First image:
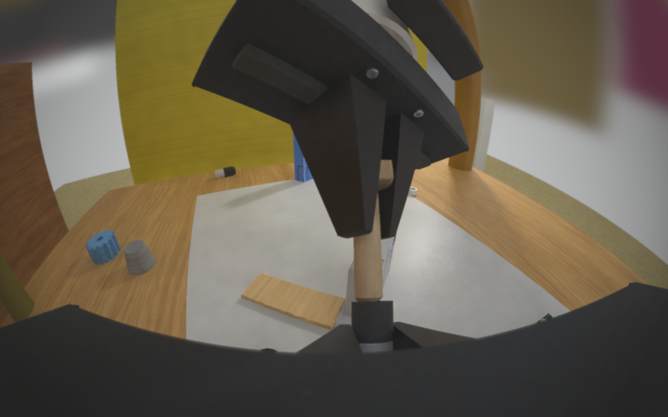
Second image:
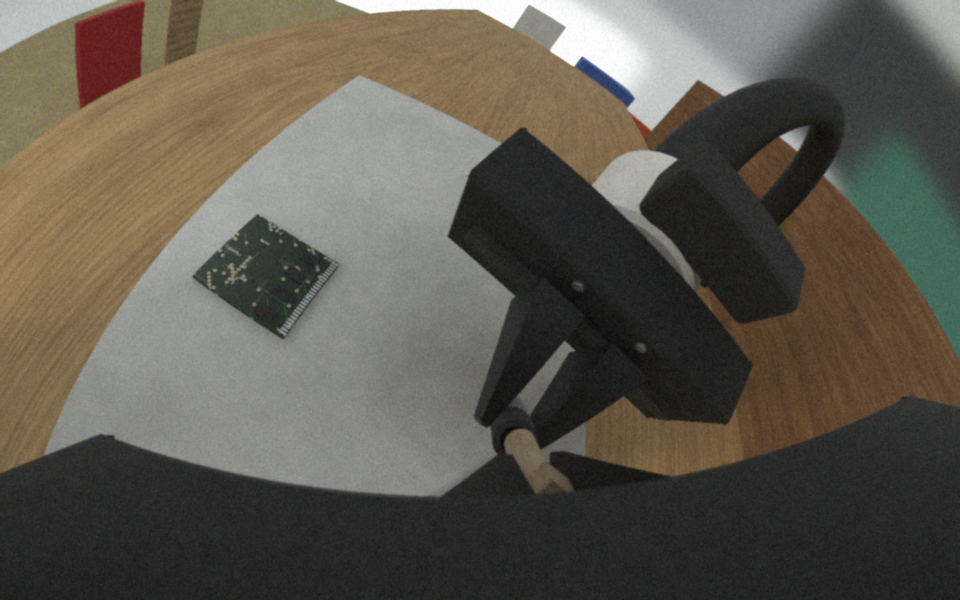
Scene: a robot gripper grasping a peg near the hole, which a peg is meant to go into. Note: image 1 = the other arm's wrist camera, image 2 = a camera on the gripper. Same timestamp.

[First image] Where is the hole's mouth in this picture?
(372, 301)

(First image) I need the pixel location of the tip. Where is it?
(368, 301)

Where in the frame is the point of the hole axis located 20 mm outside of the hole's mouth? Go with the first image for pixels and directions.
(371, 248)

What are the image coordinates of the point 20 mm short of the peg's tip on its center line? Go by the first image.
(367, 247)

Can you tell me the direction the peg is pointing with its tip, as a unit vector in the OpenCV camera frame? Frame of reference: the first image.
[0.00, 0.96, -0.29]

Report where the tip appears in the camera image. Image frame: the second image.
(519, 441)

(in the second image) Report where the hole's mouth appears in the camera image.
(514, 440)

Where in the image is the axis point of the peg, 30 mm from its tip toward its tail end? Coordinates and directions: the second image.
(533, 484)

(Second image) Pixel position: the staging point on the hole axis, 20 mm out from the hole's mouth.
(521, 466)

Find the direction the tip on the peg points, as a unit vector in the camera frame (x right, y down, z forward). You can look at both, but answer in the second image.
[-0.01, -0.03, 1.00]

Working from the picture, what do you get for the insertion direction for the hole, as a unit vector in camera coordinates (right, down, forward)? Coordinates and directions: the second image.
[0.01, -0.03, 1.00]

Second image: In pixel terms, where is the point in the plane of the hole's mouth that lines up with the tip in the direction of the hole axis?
(519, 441)

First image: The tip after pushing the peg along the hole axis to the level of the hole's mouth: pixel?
(368, 301)

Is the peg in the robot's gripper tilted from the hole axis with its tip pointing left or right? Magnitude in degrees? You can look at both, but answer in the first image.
right, 0.6 degrees
